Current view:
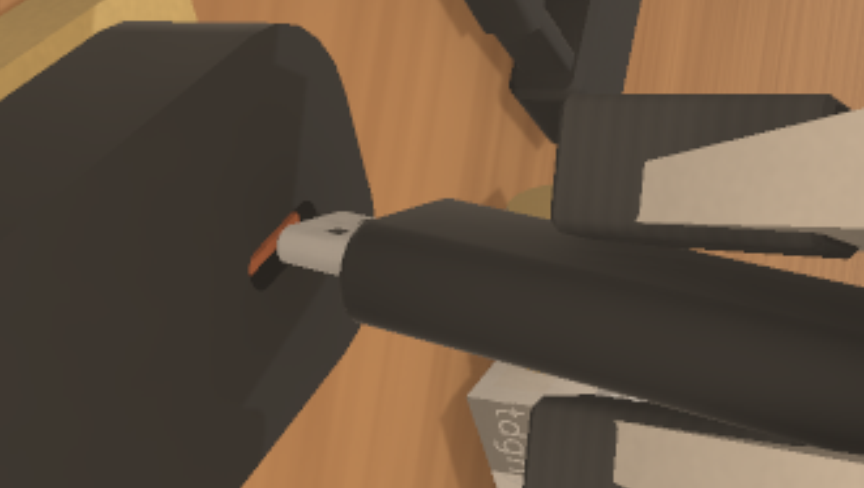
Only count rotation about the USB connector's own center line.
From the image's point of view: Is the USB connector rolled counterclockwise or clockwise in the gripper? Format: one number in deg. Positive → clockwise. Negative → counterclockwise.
-16
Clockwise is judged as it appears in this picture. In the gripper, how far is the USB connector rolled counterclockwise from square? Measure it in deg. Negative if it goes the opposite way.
+16
